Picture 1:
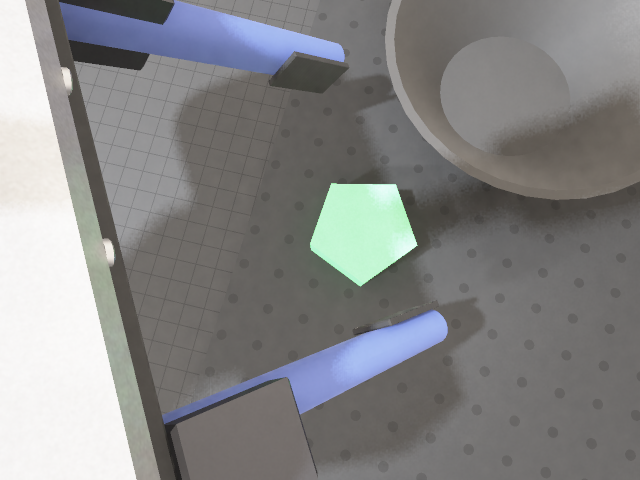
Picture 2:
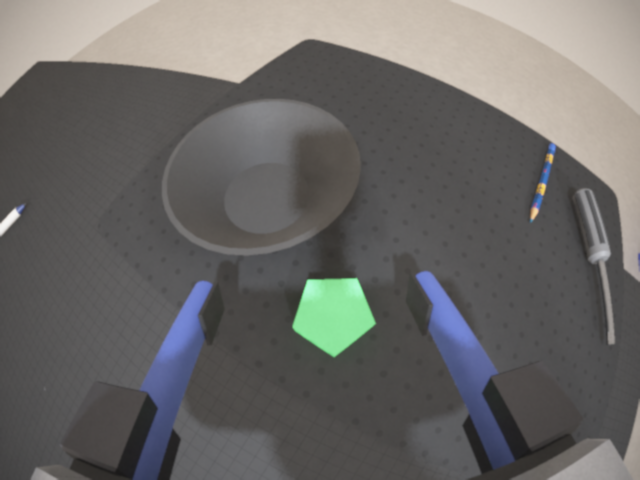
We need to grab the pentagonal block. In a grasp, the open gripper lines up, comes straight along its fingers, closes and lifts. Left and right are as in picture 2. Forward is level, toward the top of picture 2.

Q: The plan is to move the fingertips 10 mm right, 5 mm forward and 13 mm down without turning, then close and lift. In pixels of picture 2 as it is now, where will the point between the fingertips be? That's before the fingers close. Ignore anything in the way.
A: (333, 290)

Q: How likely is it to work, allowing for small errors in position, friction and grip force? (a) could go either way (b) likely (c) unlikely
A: a

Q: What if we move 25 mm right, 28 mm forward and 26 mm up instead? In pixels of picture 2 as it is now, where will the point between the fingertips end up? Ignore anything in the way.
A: (372, 213)

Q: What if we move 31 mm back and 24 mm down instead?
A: (314, 361)
